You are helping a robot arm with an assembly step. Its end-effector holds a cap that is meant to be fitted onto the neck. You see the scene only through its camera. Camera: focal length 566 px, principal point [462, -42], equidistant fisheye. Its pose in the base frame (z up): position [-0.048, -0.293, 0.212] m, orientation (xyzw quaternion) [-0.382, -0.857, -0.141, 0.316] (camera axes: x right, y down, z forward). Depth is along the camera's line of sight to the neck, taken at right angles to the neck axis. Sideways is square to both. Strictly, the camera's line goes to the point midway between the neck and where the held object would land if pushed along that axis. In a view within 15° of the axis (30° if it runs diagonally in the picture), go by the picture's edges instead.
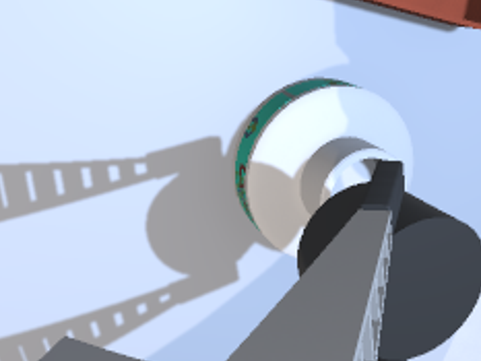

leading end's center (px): [363, 247]
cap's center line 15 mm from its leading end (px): [391, 269]
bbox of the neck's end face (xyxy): [323, 151, 406, 240]
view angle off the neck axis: 38°
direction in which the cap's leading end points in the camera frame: [-0.64, 0.00, 0.77]
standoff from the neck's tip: 39.0 mm
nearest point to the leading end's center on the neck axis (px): [431, 236]
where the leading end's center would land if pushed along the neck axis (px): [305, 202]
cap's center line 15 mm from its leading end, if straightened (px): [391, 269]
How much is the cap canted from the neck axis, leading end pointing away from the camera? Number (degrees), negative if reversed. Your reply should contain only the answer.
0
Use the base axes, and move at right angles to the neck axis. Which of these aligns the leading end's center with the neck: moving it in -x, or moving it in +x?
-x
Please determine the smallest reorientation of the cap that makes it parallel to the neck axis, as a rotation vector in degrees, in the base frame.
[0, 0, 0]
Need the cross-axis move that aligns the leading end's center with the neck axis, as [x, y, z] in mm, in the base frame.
[-13.8, 21.1, 0.0]
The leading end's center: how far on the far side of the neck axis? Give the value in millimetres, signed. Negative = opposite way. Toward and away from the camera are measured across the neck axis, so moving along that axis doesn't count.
-20.4
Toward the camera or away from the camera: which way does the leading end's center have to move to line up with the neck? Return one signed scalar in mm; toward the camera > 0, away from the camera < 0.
-20.4
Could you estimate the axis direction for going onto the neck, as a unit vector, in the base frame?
[0.00, 0.00, -1.00]
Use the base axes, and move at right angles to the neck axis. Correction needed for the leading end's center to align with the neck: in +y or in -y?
+y
